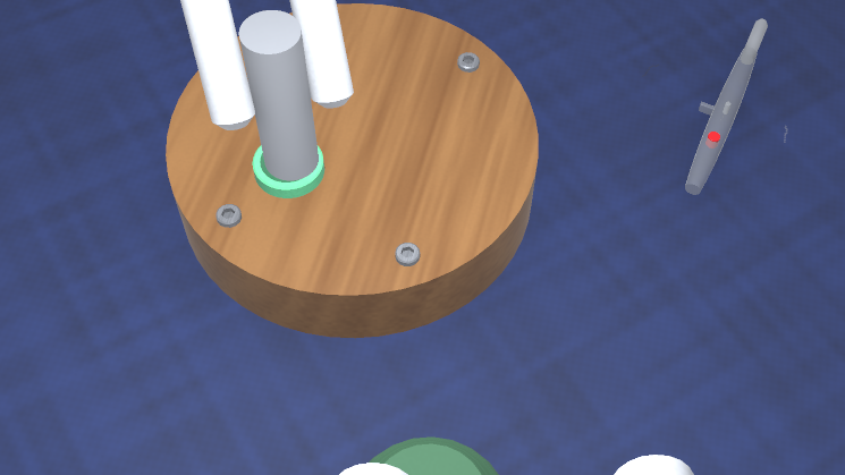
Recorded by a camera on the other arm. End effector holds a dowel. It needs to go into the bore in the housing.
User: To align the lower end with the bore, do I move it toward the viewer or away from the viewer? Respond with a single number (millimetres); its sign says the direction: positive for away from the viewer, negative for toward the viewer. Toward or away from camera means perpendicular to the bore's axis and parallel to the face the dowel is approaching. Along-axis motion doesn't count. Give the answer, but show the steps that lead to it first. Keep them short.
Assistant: Lower end at (291, 159), bore at (287, 160)
Gap along the axis ≈ 8.8 mm
Pushed straight in, it lands at (295, 183)
Its miss has a component of 24.0 px toward the viewer
Scale that way ≈ 3.59 px/mm
Offset = 24.0 / 3.59 = 6.7 mm
So: 6.7

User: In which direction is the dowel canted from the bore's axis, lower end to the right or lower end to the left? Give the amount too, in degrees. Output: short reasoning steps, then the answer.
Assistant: Lower end at (291, 159)
30 mm back along its center line: (275, 63)
If it were straight, that would be at (276, 66)
The difference has a component of 0.6 px to the left
At about 5.28 px/mm, that's 0.6 / 5.28 = 0.1 mm
Its rear end leans asin(0.1 / 30) = 0° that way
So: 0°

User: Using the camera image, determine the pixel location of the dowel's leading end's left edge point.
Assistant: (264, 163)

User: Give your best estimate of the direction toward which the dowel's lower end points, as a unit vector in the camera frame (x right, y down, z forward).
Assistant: [-0.07, 0.57, 0.82]

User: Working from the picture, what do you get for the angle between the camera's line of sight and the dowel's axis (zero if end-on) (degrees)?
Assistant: 39

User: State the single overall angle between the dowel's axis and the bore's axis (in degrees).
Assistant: 1
